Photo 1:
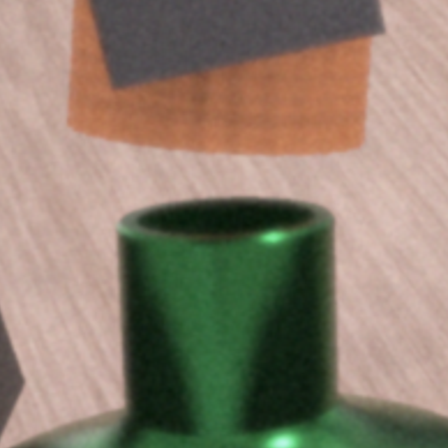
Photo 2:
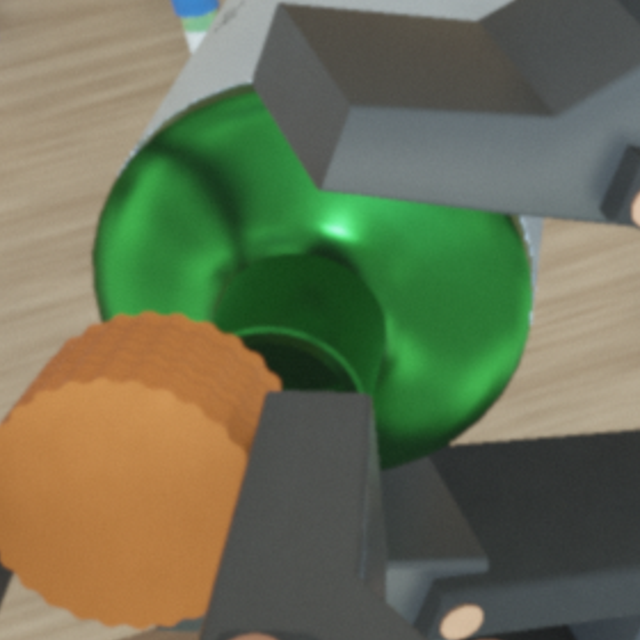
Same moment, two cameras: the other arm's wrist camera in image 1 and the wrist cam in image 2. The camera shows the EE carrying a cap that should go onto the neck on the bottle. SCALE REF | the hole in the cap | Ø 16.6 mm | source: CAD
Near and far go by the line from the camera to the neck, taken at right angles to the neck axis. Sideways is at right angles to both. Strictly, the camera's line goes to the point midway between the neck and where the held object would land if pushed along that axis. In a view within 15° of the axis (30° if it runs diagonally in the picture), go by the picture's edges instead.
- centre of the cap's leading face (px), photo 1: (219, 132)
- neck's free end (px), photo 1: (226, 216)
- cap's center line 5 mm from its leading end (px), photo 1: (223, 69)
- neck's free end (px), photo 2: (275, 407)
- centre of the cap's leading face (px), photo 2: (165, 432)
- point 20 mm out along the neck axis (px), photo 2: (230, 539)
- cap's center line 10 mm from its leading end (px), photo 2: (133, 487)
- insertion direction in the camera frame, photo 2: [-0.04, -0.49, 0.87]
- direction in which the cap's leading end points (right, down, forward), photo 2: [-0.03, -0.40, 0.91]
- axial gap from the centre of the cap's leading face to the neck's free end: 5 mm
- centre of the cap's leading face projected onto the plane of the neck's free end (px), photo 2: (178, 402)
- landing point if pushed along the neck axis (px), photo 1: (221, 195)
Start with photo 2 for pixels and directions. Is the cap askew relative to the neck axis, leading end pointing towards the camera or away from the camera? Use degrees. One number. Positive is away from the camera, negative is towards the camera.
5
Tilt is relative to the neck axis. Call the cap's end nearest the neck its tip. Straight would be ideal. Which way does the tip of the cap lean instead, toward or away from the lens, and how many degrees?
Away from the lens, 5°
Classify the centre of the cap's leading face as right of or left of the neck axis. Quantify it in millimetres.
left, 8 mm
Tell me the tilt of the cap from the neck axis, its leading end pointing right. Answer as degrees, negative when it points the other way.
3
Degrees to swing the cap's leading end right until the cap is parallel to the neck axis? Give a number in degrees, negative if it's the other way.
-3
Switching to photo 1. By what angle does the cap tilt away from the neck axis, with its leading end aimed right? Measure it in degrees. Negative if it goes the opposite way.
-5
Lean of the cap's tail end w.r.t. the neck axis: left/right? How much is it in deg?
right, 5°
